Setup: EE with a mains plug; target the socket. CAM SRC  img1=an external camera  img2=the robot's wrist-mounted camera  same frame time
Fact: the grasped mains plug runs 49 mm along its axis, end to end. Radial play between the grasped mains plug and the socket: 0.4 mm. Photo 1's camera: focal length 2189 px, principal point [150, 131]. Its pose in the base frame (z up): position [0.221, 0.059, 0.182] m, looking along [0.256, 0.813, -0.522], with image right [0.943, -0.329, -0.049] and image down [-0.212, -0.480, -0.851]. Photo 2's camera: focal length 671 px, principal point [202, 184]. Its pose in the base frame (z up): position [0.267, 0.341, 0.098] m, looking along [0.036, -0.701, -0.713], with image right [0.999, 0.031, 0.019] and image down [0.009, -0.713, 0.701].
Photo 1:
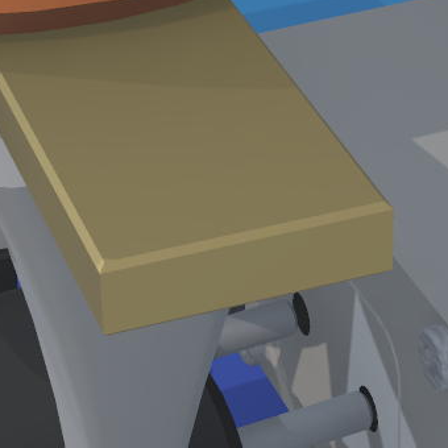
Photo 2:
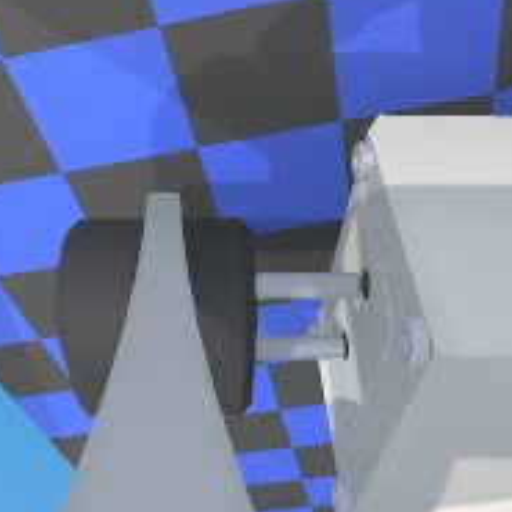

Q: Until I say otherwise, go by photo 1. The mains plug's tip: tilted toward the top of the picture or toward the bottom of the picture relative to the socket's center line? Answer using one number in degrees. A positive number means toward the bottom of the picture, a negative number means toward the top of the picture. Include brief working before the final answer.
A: Tip at [327, 360]
30 mm back along its center line: [79, 438]
If it were straight, that would be at [74, 426]
The difference has a component of 12.8 px toward the bottom of the picture
At about 9.23 px/mm, that's 12.8 / 9.23 = 1.4 mm
Its tail end leans asin(1.4 / 30) = 3° that way, so its tip points toward the top of the picture
Answer: -3
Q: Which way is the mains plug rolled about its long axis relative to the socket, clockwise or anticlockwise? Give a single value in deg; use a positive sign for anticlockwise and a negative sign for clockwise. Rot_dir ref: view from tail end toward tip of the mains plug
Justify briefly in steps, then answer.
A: Across its tip, its midline runs from [327, 346] to [328, 375]
Matched to the socket, that would run from [327, 346] to [328, 375]
So it's rolled about 0°
Answer: 0
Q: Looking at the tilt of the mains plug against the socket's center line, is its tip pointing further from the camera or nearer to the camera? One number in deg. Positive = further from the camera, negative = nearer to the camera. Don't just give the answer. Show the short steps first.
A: If it were straight, the mains plug would be seen about 72° from end-on
It's seen about 70° from end-on
Its tail end leans 72 - 70 = 2° nearer to the camera, so its tip points further from the camera
Answer: 2
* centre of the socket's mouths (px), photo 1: [333, 359]
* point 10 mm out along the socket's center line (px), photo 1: [251, 381]
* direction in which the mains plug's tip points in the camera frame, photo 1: [0.92, -0.25, 0.29]
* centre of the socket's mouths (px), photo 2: [354, 316]
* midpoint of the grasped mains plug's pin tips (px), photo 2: [350, 317]
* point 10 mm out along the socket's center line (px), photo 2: [298, 316]
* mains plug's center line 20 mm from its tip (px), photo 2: [237, 318]
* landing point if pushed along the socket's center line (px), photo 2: [354, 317]
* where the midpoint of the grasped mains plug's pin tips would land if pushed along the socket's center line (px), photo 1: [333, 359]
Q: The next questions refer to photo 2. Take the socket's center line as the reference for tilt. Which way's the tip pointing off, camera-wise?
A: Toward the camera.
